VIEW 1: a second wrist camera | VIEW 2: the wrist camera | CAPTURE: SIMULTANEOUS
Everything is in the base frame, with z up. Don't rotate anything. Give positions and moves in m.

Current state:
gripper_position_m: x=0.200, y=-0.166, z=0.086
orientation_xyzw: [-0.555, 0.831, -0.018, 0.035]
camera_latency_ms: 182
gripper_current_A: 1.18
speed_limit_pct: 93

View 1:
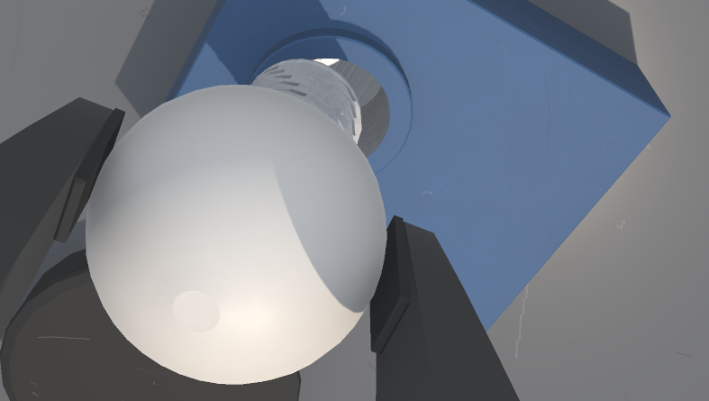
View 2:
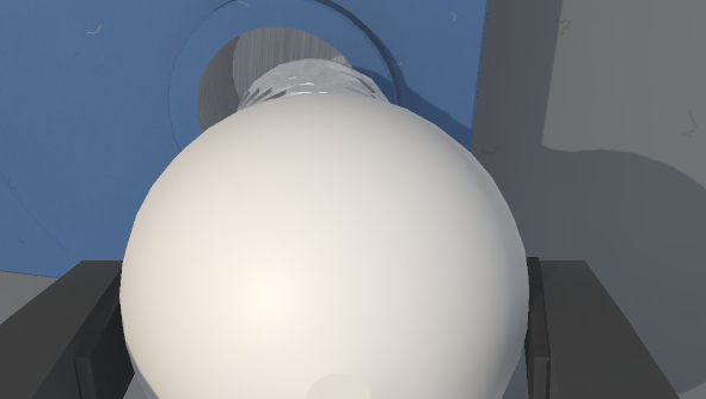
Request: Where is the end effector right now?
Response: x=0.200, y=-0.166, z=0.086
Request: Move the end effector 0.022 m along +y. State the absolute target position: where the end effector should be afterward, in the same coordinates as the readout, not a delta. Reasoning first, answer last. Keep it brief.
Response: Now at x=0.200, y=-0.166, z=0.086
Move by x=0.000, y=0.022, z=0.000
x: 0.200 + 0.000 = 0.200
y: -0.166 + 0.022 = -0.144
z: 0.086 + 0.000 = 0.086
Answer: x=0.200, y=-0.144, z=0.086
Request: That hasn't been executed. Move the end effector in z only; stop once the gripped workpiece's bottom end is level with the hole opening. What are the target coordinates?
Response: x=0.200, y=-0.166, z=0.079
